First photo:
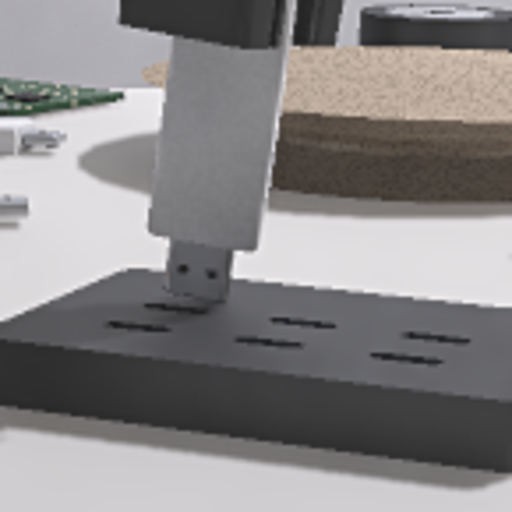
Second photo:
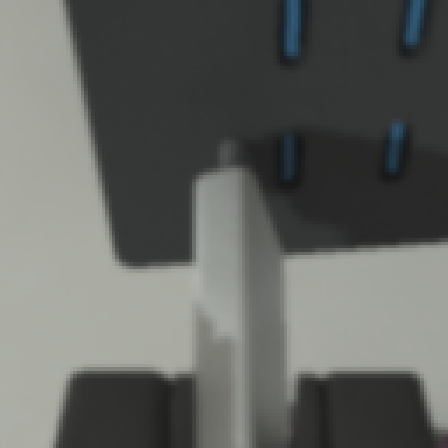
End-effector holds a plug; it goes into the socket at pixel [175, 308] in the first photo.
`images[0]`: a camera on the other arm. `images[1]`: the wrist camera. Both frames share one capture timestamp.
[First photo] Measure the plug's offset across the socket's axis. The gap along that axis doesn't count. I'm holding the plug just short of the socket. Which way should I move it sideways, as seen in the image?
Left.
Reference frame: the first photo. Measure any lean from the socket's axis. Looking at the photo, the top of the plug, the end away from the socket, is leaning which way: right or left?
right
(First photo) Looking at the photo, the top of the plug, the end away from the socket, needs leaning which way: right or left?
left
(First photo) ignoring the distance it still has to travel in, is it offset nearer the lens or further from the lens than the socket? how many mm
further from the lens, 4.4 mm
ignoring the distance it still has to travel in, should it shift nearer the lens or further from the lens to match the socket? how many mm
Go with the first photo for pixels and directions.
nearer the lens, 4.4 mm
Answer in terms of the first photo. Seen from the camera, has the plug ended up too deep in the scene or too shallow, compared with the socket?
Too deep
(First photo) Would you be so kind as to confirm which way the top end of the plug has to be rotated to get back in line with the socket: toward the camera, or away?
Toward
